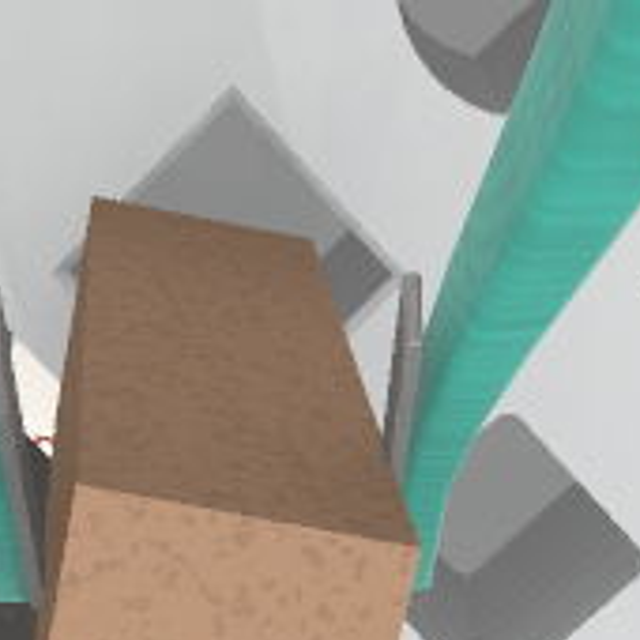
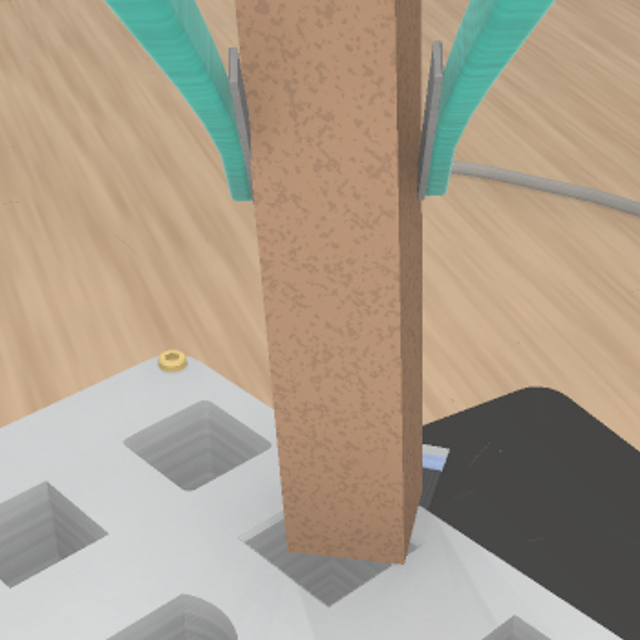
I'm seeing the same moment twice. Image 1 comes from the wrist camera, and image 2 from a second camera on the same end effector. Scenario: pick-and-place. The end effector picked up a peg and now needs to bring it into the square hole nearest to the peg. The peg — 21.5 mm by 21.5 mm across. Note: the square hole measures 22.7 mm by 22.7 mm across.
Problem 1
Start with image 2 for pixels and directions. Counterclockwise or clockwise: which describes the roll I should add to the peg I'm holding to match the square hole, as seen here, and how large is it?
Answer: Clockwise, 34.4°.
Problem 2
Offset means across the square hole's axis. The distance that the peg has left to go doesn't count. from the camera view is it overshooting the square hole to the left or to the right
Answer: to the right
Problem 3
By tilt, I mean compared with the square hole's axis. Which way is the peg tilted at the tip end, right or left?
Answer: Right
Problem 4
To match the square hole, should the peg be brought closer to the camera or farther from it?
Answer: Closer
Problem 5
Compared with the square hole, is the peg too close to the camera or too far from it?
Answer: Too far
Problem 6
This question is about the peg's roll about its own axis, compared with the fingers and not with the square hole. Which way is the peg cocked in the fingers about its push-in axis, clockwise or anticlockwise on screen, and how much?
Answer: clockwise, 12.5°
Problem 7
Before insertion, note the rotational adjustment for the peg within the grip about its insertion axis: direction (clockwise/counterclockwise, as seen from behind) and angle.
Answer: Counterclockwise, 12.5°
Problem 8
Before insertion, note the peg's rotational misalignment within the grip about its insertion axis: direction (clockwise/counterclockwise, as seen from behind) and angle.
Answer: Clockwise, 12.5°
